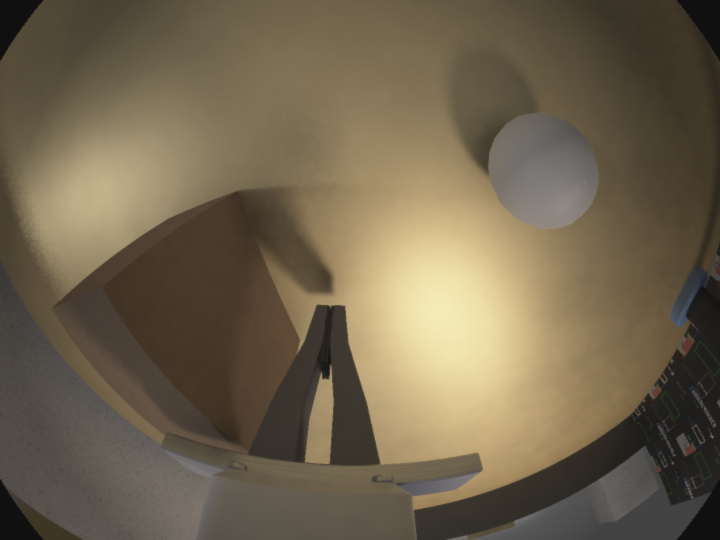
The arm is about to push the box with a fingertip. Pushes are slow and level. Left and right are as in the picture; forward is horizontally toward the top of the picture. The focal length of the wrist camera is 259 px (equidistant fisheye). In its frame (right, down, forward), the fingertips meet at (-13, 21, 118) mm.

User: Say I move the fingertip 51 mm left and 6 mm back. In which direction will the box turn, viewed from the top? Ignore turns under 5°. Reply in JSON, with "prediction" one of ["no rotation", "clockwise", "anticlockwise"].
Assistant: {"prediction": "clockwise"}
